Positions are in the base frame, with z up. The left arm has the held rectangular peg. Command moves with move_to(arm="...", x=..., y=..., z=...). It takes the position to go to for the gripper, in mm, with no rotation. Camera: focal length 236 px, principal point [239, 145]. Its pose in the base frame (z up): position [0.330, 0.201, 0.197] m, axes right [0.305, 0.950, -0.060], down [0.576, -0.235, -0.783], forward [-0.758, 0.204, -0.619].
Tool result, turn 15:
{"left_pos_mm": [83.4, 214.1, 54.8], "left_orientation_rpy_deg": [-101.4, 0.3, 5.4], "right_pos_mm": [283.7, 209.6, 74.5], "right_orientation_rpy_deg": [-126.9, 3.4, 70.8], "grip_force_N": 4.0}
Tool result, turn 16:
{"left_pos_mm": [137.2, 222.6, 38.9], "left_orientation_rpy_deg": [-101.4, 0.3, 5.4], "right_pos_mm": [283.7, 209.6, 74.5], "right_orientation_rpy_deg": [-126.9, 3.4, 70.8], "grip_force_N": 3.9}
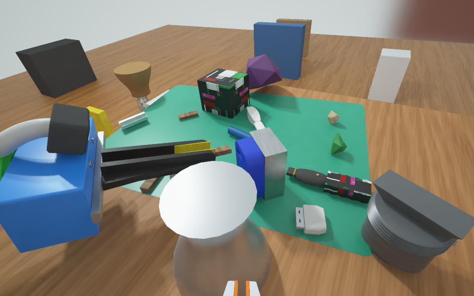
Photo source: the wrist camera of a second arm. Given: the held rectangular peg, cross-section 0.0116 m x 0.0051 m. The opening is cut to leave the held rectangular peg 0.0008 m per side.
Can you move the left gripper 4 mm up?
move_to(arm="left", x=137.2, y=222.6, z=42.9)
